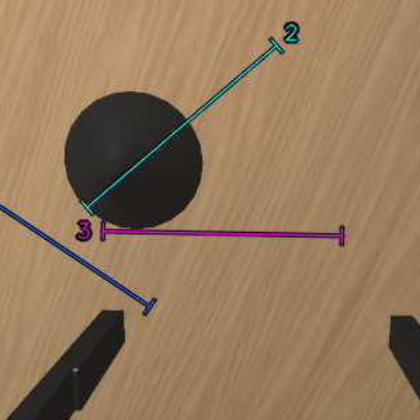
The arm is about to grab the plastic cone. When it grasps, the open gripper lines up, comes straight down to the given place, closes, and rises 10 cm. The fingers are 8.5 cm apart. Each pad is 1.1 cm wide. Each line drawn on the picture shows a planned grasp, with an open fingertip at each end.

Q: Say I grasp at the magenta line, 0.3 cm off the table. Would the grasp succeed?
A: No.
